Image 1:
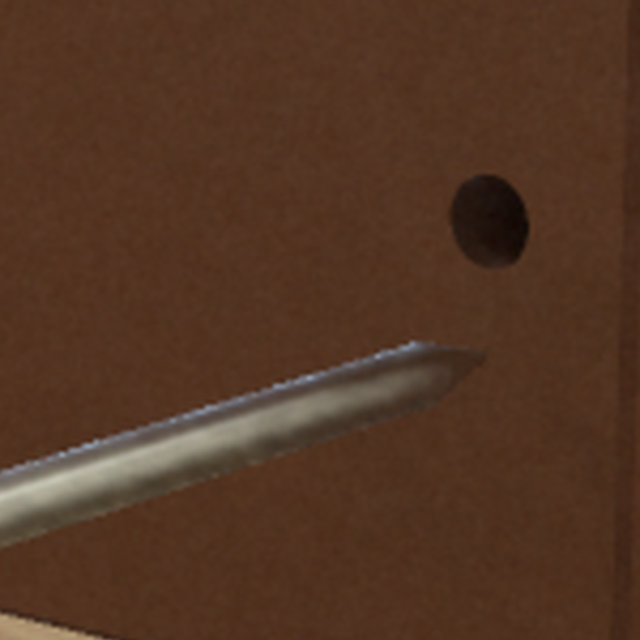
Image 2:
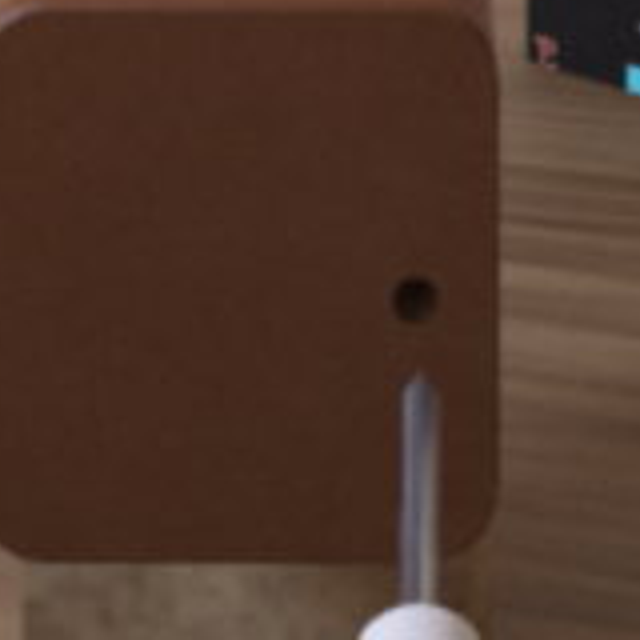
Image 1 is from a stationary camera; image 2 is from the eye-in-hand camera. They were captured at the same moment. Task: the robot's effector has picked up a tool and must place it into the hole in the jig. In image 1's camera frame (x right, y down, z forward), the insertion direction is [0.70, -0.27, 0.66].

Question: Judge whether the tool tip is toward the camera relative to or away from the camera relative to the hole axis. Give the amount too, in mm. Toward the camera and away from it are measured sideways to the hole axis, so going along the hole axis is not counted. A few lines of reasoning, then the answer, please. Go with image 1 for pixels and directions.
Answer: Image 1: tip at (483, 355), hole at (489, 222)
Image 2: tip at (421, 371), hole at (415, 301)
Let g be the gap along the axis, d the offset away from image 1's camera, and s the offset downward in image 1
s ≈ 5.8 mm
In image 1 it looks 1.9 mm out along the axis: 0.63 g + 0.78 d - 0.02 s = 1.9
In image 2 it looks 0.6 mm across the axis (right is positive): -0.93 d + 0.38 s = 0.6
Solving: g = 1.1 mm, d = 1.7 mm
Answer: 1.7 mm away
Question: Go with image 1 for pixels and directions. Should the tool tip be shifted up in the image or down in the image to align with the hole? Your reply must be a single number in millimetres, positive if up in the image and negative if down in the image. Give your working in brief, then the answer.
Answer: Tip at (483, 355), hole at (489, 222)
Gap along the axis ≈ 1.1 mm
Pushed straight in, it lands at (497, 351)
Its miss has a component of 125.5 px down in the image
Scale that way ≈ 21.56 px/mm
Offset = 125.5 / 21.56 = 5.8 mm
Answer: 5.8
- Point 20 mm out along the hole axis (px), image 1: (210, 305)
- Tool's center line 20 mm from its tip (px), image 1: (202, 445)
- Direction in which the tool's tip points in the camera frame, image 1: [0.71, -0.26, 0.66]
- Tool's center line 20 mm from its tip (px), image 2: (420, 500)
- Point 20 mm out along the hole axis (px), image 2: (415, 422)
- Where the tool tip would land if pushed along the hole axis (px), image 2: (421, 364)
